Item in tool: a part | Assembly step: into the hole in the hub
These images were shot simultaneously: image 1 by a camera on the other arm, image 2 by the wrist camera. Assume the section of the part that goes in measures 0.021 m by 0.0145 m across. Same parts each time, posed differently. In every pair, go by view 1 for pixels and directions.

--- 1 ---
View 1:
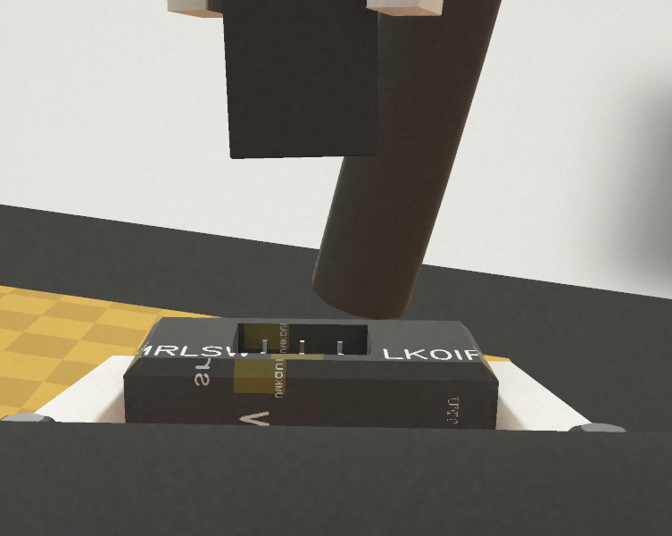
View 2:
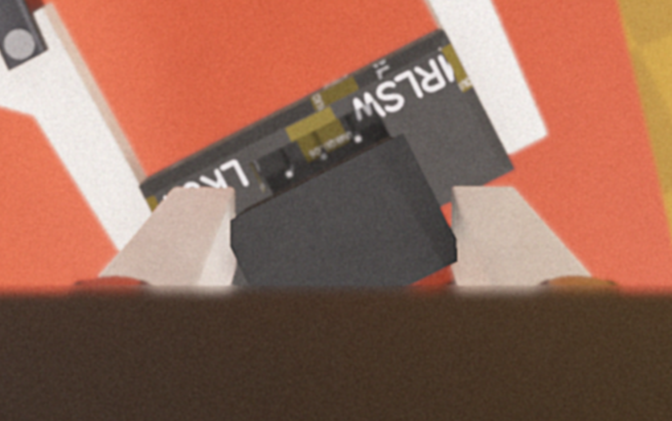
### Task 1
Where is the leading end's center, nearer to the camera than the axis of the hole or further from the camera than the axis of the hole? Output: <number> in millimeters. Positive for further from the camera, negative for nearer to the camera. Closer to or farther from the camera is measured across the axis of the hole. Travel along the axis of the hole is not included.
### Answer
+2.3
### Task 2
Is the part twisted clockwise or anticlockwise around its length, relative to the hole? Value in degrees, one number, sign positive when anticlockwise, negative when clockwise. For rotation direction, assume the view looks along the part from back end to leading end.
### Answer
0
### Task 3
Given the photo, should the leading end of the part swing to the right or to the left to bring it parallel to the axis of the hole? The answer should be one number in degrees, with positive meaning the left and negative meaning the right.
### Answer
+2
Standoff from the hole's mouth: 29.3 mm

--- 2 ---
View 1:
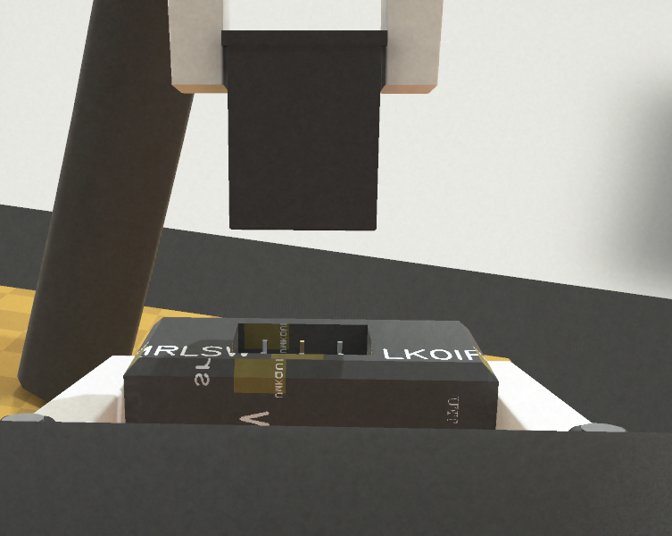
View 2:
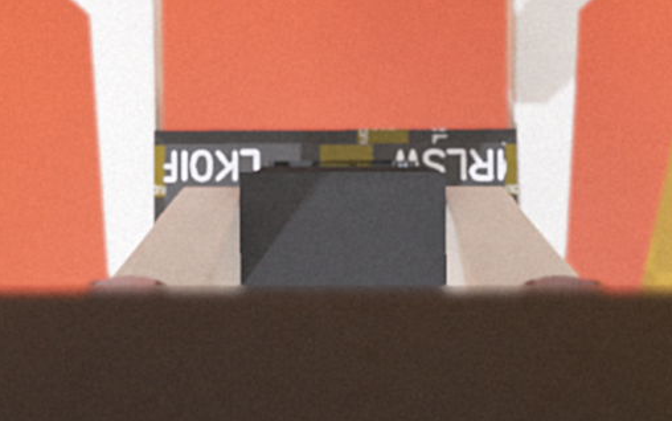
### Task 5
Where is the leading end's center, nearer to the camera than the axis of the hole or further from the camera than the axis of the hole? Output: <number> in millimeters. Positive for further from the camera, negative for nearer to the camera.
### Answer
0.0
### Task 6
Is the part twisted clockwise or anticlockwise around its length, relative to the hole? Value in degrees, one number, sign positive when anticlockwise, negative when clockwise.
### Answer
0
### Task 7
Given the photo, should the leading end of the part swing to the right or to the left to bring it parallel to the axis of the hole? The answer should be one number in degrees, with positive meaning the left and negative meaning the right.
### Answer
0
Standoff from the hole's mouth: 18.5 mm
